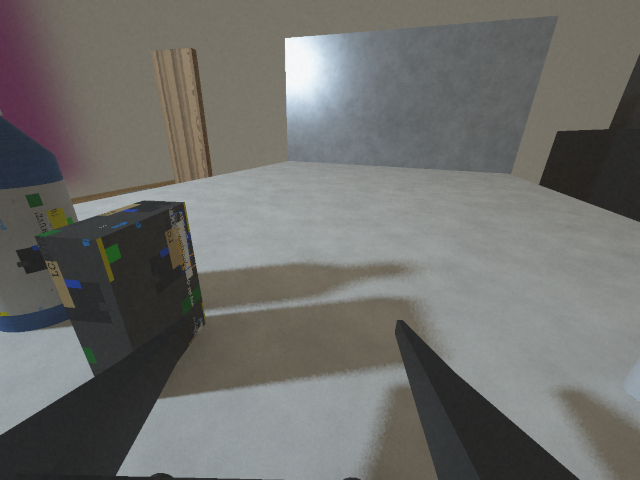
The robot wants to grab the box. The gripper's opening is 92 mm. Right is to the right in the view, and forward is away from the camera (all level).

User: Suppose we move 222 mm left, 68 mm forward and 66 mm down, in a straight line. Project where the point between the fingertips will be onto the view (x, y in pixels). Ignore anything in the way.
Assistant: (22, 326)

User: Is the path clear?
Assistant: No.
